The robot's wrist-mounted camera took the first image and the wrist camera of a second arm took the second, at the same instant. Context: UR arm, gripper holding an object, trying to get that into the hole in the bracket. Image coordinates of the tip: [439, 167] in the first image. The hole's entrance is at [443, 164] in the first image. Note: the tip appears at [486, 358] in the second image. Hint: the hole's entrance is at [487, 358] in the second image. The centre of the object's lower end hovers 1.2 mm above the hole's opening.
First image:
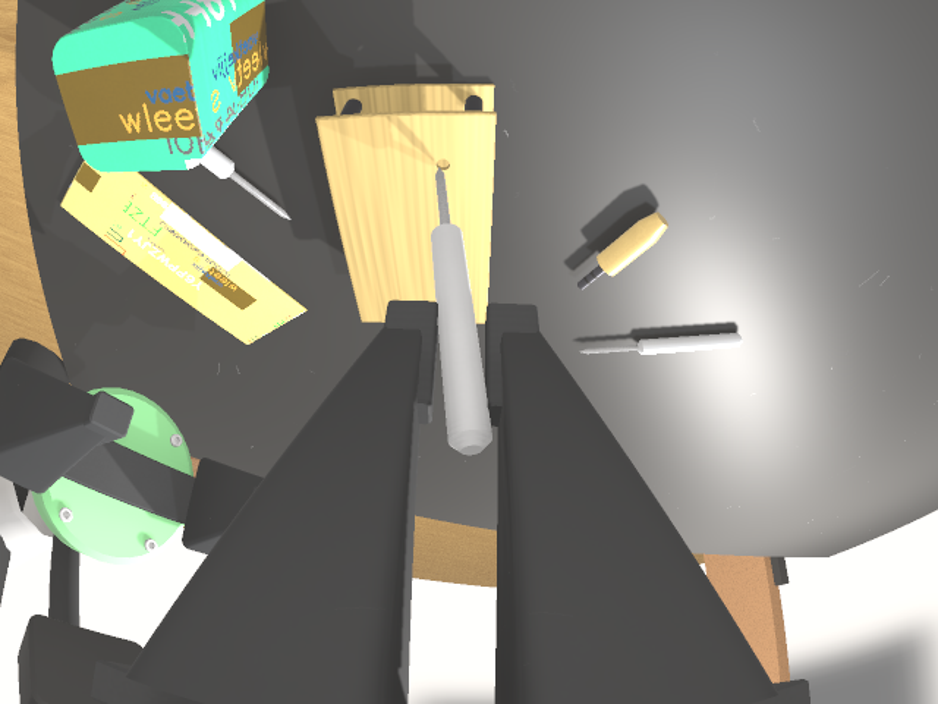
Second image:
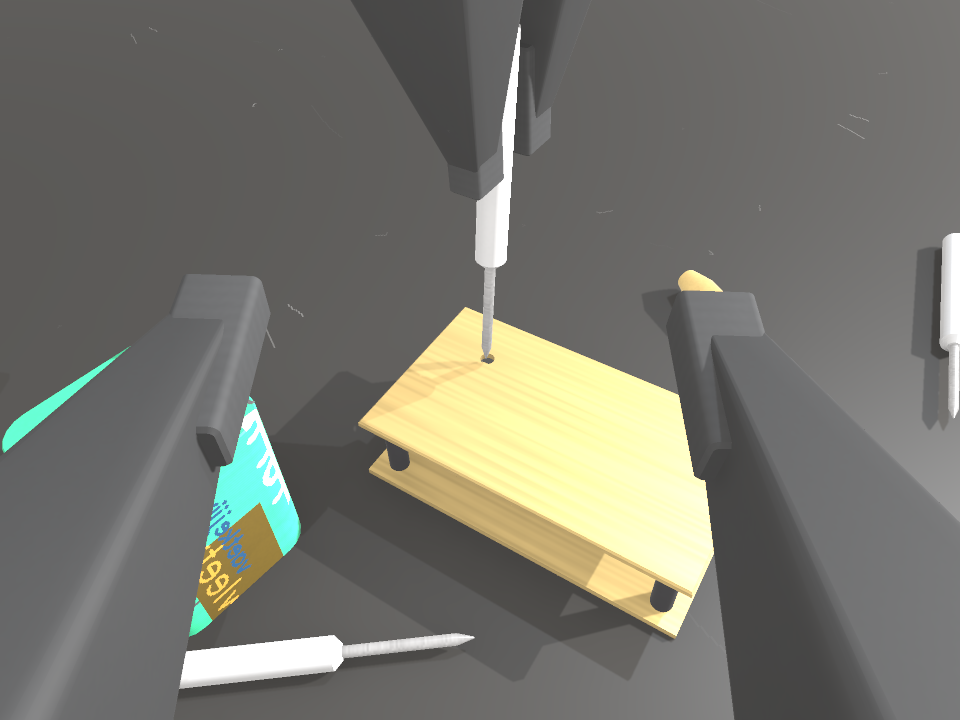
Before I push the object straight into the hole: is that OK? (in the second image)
Not yet. Tilt the object's tail end 3° to the left and 6° nearer to the camera, pivoting on its tip. Move the object 1 mm further from the camera. Then push it straight in.
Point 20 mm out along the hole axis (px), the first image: [438, 209]
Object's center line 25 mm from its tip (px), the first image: [445, 225]
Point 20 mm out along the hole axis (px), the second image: [485, 298]
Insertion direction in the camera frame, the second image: [0.02, 0.68, 0.73]
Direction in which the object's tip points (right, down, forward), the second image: [-0.03, 0.76, 0.65]
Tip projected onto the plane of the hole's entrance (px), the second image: [486, 361]
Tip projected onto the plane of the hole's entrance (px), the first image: [439, 165]
